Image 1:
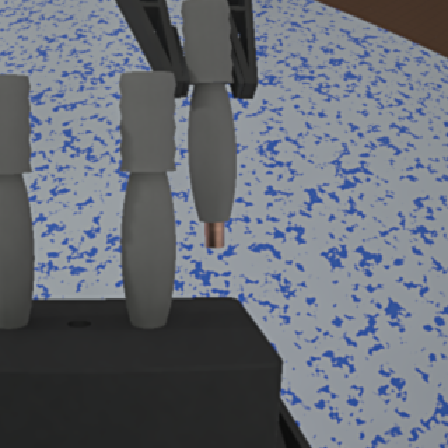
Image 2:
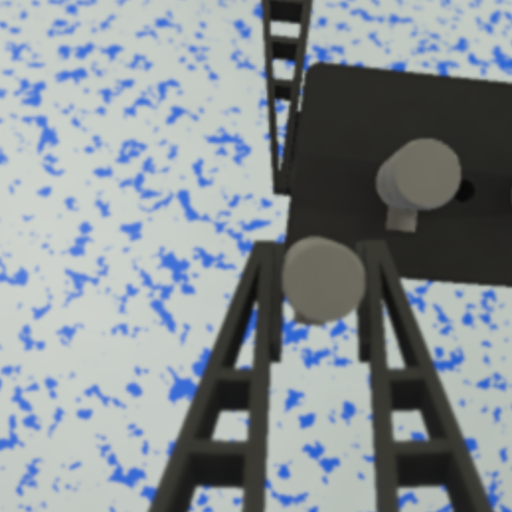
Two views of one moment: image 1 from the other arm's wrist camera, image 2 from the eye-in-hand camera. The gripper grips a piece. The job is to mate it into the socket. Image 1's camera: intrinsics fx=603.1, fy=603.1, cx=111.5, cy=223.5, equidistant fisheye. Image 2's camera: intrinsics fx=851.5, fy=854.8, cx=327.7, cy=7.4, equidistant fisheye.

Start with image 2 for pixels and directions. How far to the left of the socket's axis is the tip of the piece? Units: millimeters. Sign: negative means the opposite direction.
25.6
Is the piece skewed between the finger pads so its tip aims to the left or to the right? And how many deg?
left, 2 degrees
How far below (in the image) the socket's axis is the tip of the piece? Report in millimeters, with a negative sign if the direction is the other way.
11.3
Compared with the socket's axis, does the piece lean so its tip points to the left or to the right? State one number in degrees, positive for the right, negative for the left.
-2
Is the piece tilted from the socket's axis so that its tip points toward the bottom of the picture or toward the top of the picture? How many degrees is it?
down, 1 degree
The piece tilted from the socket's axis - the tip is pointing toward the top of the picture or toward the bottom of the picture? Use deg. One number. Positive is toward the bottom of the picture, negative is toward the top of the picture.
1
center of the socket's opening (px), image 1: (79, 323)
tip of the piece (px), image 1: (214, 246)
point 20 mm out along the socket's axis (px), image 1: (76, 200)
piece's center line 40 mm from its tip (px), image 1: (206, 25)
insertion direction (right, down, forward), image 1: [0.01, 0.99, 0.15]
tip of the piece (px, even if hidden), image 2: (311, 263)
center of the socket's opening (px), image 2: (463, 190)
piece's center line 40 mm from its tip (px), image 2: (322, 280)
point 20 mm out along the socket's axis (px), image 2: (486, 186)
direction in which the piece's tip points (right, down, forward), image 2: [-0.05, 0.25, 0.97]
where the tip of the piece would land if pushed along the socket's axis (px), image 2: (311, 259)
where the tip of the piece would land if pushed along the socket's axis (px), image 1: (213, 298)
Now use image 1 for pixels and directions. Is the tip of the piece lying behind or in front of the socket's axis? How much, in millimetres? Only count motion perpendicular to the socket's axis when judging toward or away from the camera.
behind, 15.5 mm
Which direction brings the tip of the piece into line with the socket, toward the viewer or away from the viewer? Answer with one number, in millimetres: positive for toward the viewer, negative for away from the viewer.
15.5
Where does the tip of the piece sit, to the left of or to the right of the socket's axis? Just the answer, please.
right
